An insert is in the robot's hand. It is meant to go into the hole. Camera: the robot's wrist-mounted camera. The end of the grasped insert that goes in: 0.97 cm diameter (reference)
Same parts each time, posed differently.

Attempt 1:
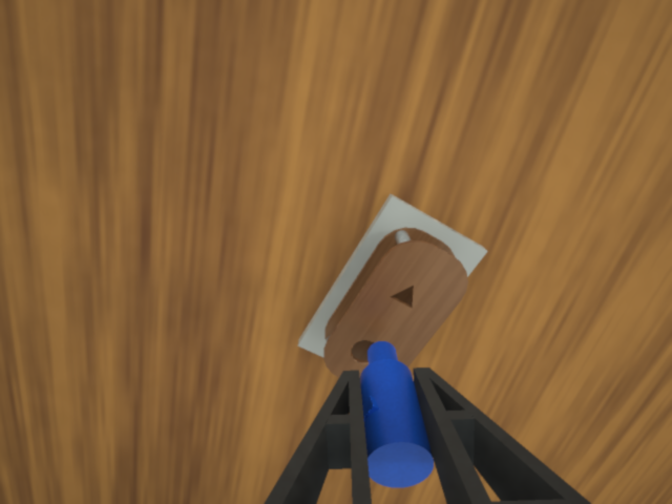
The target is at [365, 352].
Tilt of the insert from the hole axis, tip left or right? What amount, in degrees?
0°
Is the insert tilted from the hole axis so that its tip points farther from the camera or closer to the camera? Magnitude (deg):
2° closer
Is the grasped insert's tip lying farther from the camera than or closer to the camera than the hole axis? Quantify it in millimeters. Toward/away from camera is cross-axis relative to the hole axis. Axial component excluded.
6.1 mm closer
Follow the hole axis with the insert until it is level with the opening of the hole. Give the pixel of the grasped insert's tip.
[378, 336]
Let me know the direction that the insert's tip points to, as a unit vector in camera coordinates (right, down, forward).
[0.01, -0.41, 0.91]

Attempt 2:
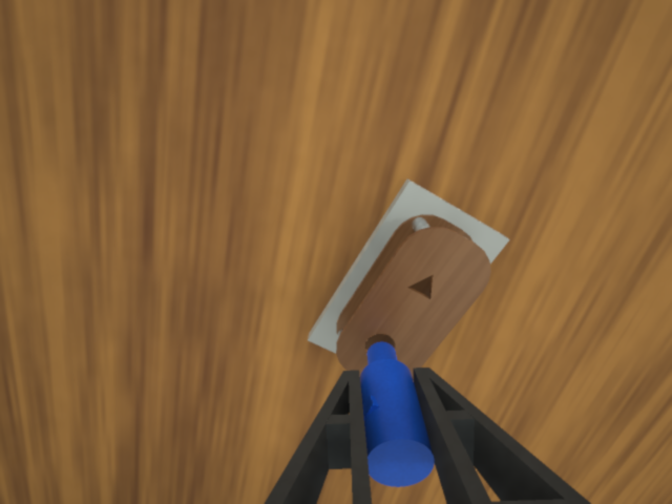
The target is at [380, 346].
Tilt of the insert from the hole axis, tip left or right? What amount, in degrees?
0°
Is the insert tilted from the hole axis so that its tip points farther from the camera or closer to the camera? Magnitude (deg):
0°
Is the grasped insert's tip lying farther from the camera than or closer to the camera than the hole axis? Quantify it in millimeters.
0.0 mm
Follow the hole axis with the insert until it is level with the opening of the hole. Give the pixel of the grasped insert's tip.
[380, 346]
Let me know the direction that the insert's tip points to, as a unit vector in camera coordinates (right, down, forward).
[0.01, -0.38, 0.92]

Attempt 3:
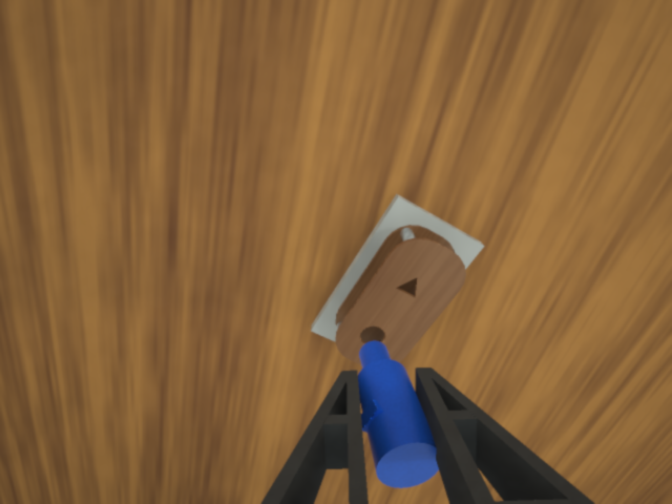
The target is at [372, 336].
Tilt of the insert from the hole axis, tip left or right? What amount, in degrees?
7° left
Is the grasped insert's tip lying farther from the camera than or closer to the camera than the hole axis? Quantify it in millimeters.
12.3 mm closer
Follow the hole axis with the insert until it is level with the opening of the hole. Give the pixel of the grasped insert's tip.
[367, 312]
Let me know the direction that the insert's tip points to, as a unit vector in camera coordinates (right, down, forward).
[-0.12, -0.42, 0.90]

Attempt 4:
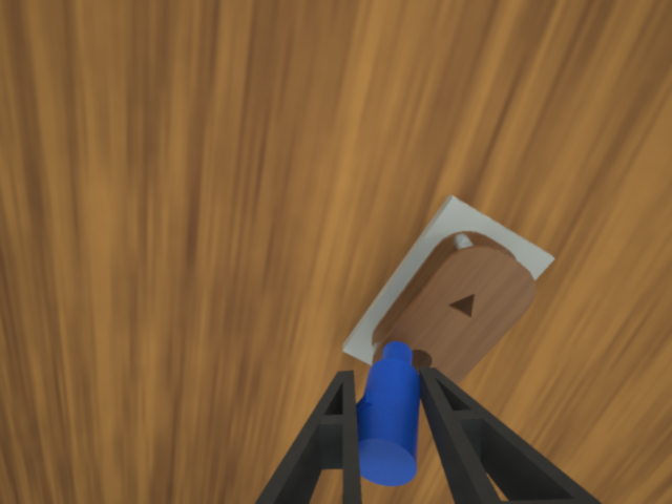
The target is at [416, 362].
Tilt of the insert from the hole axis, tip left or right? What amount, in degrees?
10° right
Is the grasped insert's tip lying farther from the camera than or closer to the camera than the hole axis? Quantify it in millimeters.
6.7 mm closer
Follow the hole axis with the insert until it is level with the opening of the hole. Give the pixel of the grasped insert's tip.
[397, 348]
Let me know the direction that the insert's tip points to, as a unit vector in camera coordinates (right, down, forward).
[0.24, -0.40, 0.88]

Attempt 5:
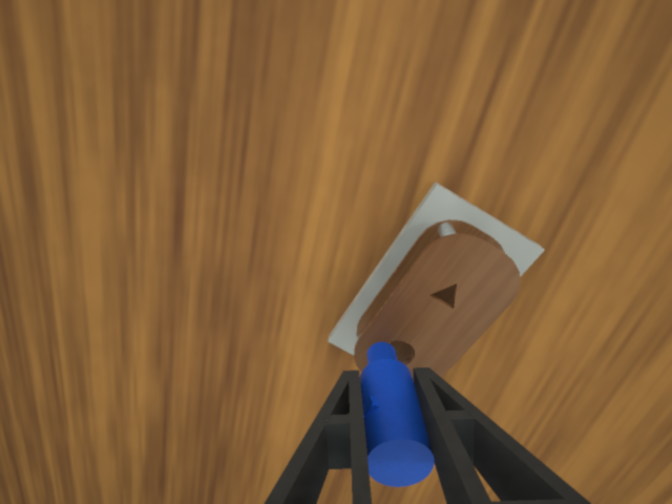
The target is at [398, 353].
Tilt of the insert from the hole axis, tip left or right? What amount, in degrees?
7° left
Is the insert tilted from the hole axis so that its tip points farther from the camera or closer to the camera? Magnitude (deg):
0°
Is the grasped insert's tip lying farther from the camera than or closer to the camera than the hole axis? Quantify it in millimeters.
0.7 mm closer
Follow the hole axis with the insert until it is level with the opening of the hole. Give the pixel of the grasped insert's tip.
[381, 351]
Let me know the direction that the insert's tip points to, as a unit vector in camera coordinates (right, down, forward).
[0.01, -0.38, 0.92]

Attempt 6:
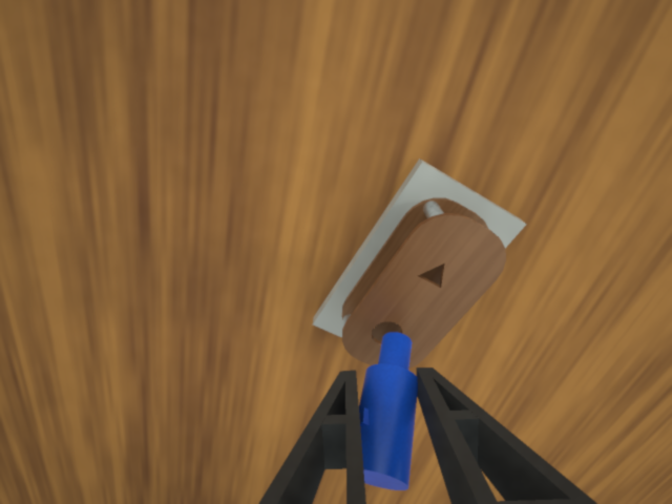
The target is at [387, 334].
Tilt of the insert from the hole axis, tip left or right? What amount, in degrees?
17° right
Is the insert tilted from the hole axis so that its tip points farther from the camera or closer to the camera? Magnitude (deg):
16° closer
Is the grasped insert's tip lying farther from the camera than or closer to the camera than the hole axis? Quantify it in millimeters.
0.3 mm closer
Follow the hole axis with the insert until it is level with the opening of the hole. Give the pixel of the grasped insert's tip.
[395, 331]
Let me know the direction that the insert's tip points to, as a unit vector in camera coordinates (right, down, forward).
[0.24, -0.72, 0.65]
